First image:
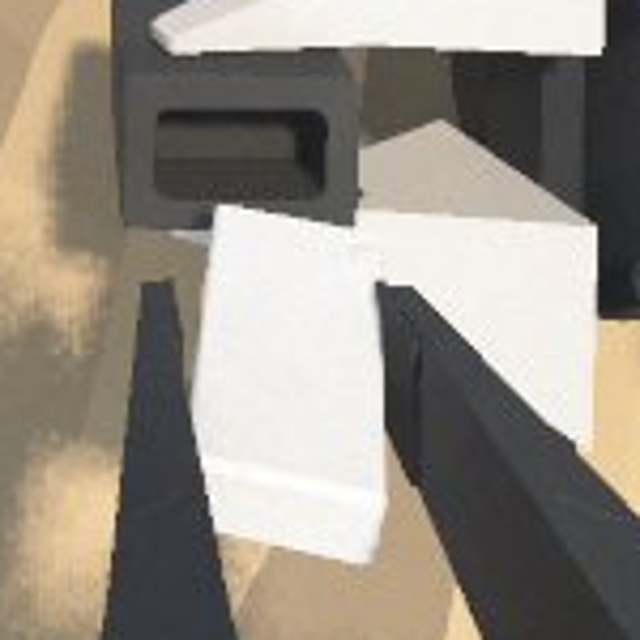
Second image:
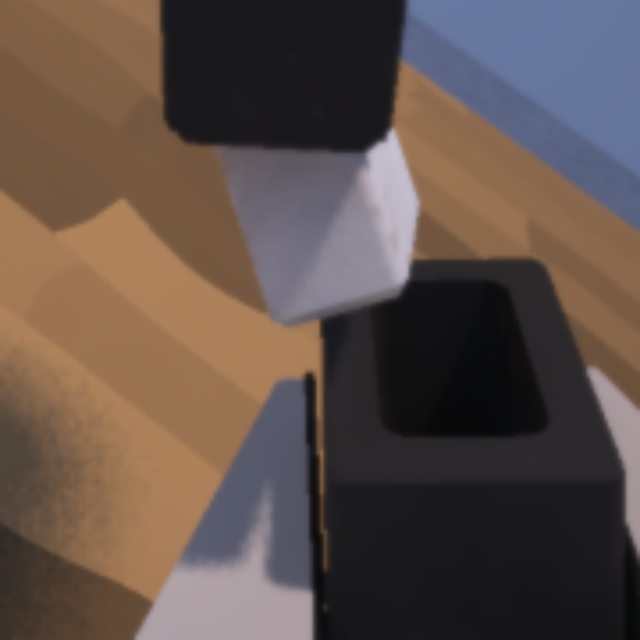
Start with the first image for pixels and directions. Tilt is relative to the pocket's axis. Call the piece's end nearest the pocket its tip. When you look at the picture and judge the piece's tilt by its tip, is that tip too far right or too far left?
The tip is too far right.

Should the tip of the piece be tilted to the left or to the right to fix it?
The tip should be tilted to the left.

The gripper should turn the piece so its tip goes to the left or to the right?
So the tip goes to the left.

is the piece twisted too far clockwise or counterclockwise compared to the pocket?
clockwise

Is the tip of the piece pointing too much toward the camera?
Yes

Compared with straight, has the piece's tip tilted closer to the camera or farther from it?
Closer to the camera.

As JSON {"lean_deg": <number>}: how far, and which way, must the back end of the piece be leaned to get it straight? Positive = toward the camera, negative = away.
{"lean_deg": 13}

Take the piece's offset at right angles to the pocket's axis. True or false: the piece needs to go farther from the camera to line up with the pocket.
False

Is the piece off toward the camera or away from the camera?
away from the camera

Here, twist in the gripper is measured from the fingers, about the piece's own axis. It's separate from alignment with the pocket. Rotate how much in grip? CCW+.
+4°

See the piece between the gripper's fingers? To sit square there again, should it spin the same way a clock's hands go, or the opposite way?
It should spin the opposite way to a clock's hands, by 4°.

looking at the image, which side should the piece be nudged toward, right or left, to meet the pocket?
left

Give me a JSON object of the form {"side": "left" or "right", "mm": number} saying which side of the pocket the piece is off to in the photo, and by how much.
{"side": "right", "mm": 2.2}
